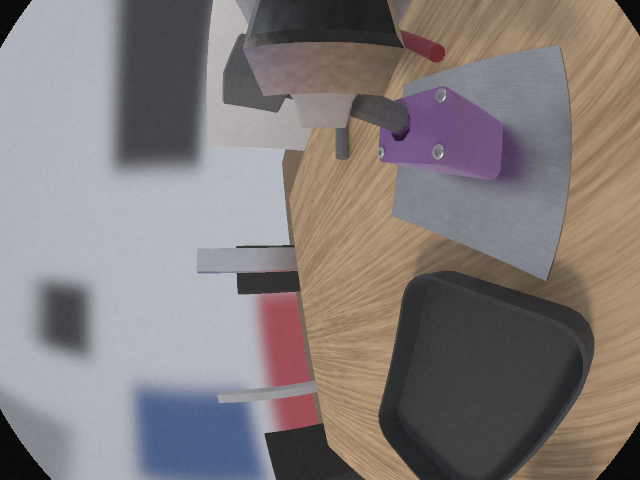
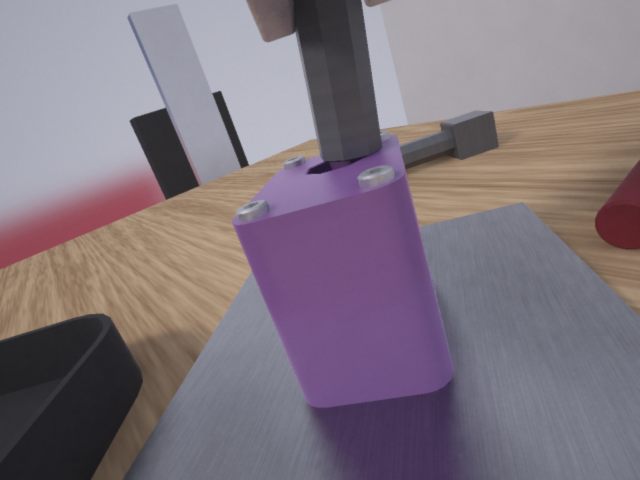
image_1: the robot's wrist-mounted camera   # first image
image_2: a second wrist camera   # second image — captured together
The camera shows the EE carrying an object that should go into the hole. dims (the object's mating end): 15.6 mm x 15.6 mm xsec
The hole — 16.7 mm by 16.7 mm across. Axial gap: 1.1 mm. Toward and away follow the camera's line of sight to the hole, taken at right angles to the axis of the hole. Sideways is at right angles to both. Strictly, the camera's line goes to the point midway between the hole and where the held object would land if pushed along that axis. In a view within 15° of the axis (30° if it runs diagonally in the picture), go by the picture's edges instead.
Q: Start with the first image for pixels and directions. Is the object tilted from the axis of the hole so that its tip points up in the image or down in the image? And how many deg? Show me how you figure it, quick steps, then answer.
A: Tip at (398, 118)
50 mm back along its center line: (311, 86)
If it were straight, that would be at (309, 97)
The difference has a component of 11.6 px up in the image
At about 2.09 px/mm, that's 11.6 / 2.09 = 5.6 mm
Its tail end leans asin(5.6 / 50) = 6° that way, so its tip points down in the image
=> 6 deg down
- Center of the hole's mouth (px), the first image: (400, 126)
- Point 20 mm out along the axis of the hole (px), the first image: (368, 117)
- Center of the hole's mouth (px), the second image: (337, 162)
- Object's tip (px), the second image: (350, 153)
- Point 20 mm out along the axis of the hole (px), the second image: (314, 85)
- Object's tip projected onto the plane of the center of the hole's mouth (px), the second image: (352, 157)
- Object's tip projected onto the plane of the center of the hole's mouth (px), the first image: (400, 119)

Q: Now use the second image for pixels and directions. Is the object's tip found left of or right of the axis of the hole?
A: Right

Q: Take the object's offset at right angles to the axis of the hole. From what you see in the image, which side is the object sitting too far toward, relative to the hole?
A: The right
